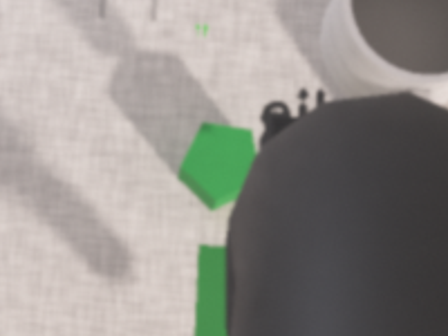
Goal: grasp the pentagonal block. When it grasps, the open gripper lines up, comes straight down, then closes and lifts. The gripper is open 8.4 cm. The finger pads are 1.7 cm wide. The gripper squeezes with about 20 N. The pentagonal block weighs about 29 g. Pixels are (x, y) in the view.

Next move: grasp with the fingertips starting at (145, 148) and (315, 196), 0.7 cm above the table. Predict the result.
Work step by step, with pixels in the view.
Way in: clear.
The fingers overlap it by 2.8 cm from their tips.
Width at the pads: 3.6 cm
Once gripped, the pads press on it head-on.
Weight: about 29 g
Center of mass: (219, 165), 0.1 cm horizontally from the middle of where it's gripped
The pads can hold that.
Answer: It's held firmly, and lifts cleanly.
